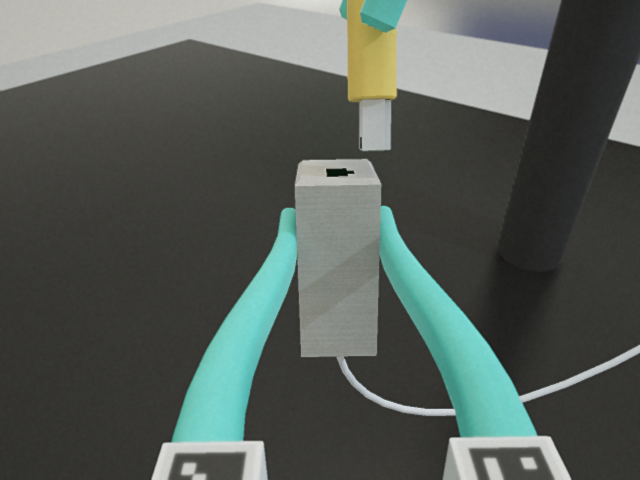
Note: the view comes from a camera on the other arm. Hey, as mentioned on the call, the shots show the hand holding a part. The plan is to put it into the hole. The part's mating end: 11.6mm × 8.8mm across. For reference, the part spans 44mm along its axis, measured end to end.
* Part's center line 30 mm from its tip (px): (371, 47)
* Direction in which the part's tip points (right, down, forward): [0.02, 0.98, 0.21]
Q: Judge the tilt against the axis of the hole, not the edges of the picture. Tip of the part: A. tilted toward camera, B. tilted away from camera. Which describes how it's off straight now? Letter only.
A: A
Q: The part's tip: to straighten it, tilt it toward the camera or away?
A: Away, by 9°.
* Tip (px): (371, 150)
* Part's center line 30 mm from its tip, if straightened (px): (373, 46)
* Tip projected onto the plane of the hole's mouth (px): (371, 174)
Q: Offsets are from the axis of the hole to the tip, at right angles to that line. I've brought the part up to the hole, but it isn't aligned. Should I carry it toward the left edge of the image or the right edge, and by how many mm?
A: The left edge, 11.0 mm
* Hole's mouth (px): (336, 172)
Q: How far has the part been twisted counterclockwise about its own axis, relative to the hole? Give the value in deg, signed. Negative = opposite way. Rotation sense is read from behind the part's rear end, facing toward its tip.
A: 0
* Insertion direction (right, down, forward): [0.02, 0.93, 0.36]
